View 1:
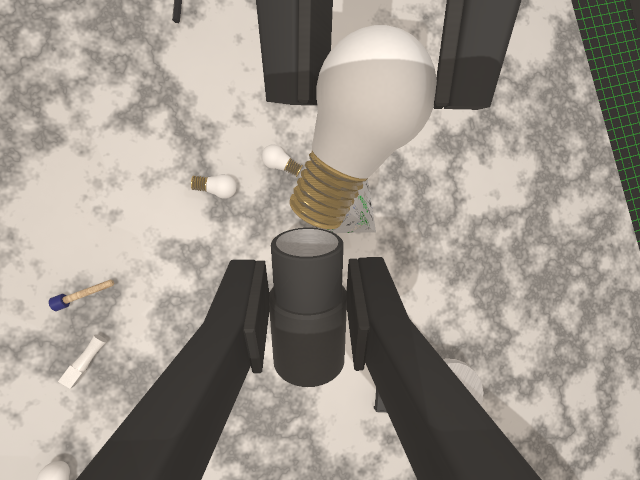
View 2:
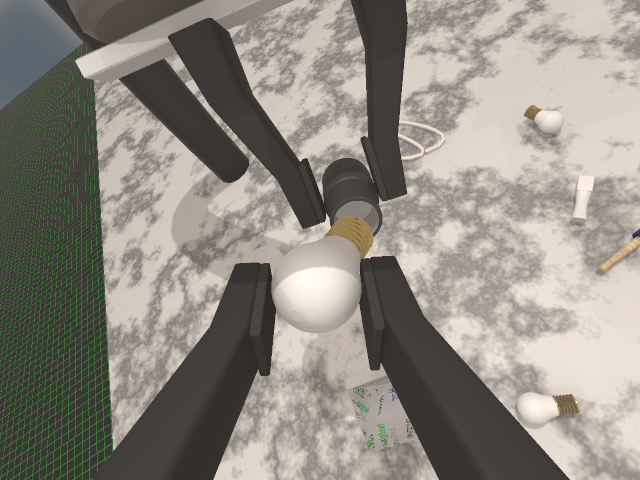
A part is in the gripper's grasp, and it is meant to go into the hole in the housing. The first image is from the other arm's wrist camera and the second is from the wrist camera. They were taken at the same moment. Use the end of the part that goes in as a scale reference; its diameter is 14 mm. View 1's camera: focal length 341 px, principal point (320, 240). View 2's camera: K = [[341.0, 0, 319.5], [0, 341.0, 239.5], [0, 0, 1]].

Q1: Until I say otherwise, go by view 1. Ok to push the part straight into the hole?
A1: No. Tilt the part's tail end 24.0° left and 8.0° away from the camera, pivoting on its leading end. Shift the part 2.0 mm left. Then guide it straight in.
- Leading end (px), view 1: (315, 212)
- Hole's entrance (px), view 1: (307, 241)
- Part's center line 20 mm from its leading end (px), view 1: (354, 135)
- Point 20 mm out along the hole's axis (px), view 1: (306, 160)
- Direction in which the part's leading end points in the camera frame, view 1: [-0.41, 0.76, 0.50]
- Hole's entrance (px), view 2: (356, 221)
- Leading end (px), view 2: (353, 234)
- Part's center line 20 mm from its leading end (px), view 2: (329, 268)
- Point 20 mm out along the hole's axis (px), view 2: (364, 253)
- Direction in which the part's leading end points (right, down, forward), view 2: [0.40, -0.48, 0.78]
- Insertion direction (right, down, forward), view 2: [-0.03, -0.50, 0.86]
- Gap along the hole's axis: 7.7 mm
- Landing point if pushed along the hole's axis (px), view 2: (350, 223)
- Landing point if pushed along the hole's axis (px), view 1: (315, 241)
